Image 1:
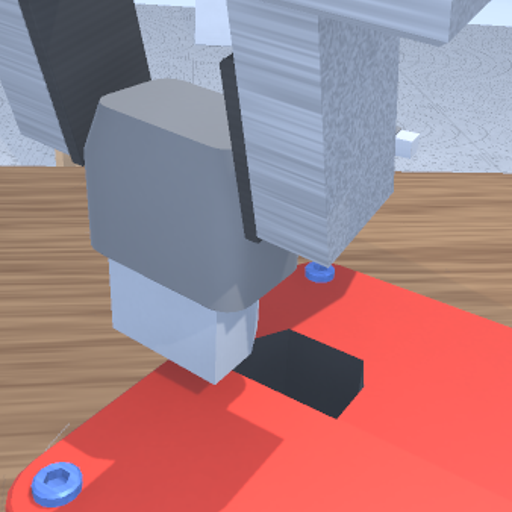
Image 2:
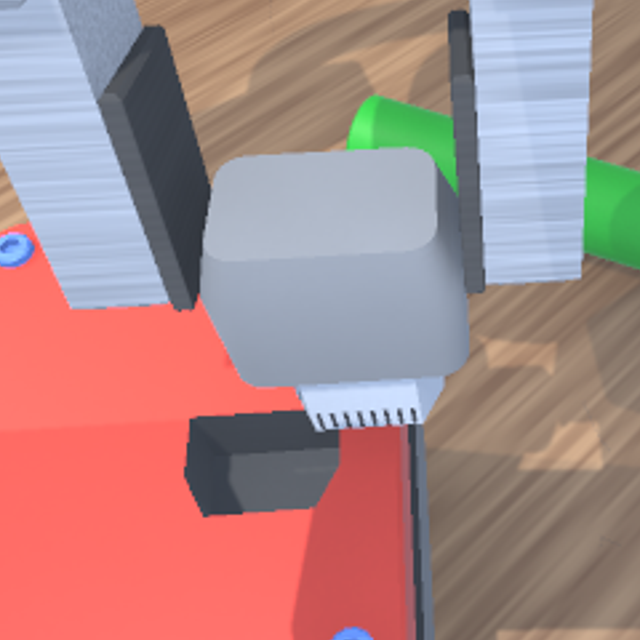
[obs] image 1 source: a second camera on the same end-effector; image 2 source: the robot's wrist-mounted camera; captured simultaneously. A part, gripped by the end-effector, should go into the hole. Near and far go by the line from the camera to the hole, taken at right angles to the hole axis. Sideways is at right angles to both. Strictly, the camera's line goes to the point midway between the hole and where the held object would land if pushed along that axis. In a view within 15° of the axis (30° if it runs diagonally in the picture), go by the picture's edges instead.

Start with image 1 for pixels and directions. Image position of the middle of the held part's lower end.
[193, 332]
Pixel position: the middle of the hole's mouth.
[302, 366]
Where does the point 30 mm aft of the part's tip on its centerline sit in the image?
[195, 118]
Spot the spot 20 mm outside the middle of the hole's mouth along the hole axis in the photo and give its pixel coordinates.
[314, 233]
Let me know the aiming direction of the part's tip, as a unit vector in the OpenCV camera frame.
[-0.10, 0.87, 0.48]
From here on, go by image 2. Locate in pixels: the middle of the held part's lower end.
[371, 382]
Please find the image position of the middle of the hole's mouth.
[262, 460]
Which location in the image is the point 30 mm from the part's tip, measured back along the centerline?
[324, 208]
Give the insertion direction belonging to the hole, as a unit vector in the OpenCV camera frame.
[-0.04, 0.55, 0.84]
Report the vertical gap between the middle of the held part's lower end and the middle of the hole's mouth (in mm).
4.0 mm
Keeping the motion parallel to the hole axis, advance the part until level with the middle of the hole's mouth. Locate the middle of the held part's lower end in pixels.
[374, 397]
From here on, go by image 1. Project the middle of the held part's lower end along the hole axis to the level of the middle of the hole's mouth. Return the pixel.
[193, 357]
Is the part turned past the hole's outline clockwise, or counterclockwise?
clockwise
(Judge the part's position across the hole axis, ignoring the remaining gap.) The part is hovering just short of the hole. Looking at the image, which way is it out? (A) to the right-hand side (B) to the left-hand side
B
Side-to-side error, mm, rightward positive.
-14.4 mm
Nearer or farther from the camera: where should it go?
nearer
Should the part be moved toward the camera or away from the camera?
toward the camera
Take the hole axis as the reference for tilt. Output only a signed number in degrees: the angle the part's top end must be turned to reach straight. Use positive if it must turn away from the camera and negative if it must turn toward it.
4
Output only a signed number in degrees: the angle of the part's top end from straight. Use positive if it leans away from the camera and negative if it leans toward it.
-4
